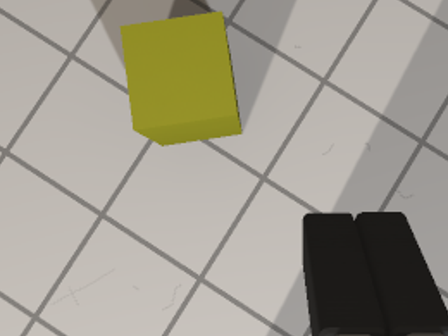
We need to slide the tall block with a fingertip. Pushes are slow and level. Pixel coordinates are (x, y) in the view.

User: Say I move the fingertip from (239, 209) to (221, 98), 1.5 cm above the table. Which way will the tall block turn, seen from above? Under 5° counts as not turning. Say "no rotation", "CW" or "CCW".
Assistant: CCW
